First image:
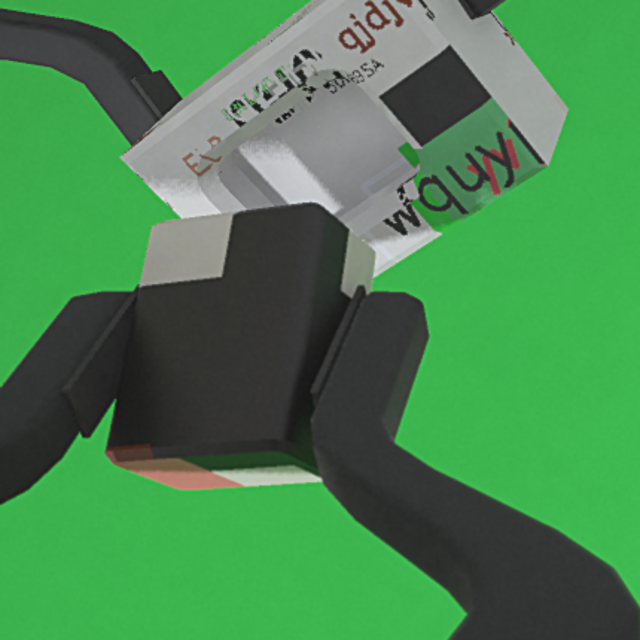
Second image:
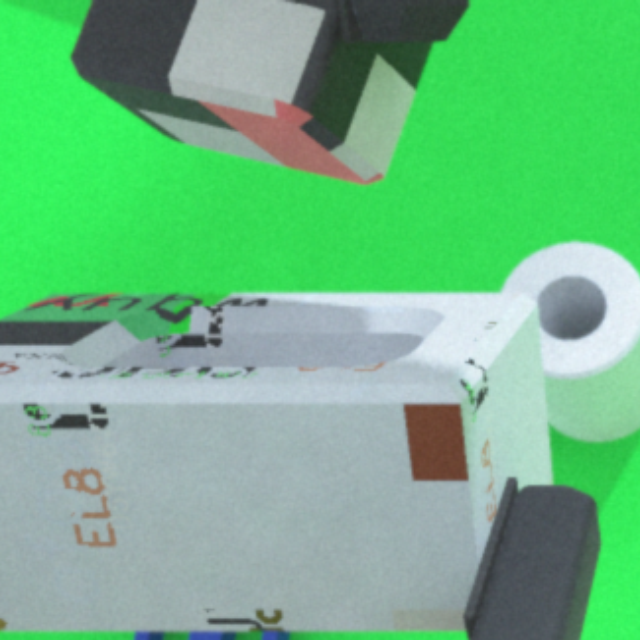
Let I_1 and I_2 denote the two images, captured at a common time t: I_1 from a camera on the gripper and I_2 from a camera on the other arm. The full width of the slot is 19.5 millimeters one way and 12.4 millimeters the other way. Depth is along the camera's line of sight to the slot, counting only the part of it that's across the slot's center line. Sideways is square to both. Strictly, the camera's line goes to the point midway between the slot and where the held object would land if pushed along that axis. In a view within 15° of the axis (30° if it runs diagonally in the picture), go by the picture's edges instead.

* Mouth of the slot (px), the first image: [313, 174]
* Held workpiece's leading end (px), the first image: [267, 234]
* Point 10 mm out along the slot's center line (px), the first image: [280, 220]
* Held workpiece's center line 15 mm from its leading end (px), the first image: [241, 387]
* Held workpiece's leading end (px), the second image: [226, 131]
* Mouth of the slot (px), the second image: [259, 334]
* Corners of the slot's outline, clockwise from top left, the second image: [69, 360], [151, 311], [430, 311], [380, 360]
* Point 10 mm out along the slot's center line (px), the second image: [235, 181]
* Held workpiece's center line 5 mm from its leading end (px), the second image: [253, 58]
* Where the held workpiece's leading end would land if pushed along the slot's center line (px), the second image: [258, 335]
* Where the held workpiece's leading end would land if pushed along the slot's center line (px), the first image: [312, 173]

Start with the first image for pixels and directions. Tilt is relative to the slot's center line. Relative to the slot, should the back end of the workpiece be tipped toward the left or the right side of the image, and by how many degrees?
Toward the left side, 22 degrees

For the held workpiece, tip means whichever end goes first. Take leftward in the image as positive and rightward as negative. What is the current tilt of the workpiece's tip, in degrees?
22°

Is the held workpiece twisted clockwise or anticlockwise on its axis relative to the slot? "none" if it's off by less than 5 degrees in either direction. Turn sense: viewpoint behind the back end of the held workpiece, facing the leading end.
Clockwise

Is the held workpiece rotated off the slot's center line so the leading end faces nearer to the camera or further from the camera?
Nearer

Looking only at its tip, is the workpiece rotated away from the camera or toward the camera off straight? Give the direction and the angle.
Toward the camera, 27°

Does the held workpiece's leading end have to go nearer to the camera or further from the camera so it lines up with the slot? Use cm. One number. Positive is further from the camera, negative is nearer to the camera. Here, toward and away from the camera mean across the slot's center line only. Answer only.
0.00

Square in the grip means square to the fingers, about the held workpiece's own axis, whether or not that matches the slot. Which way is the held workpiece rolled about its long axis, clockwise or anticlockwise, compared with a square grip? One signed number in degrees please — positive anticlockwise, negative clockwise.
15

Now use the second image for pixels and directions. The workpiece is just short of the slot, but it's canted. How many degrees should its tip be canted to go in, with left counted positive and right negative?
-27°

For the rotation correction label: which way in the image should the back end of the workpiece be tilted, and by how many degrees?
Left, 27°
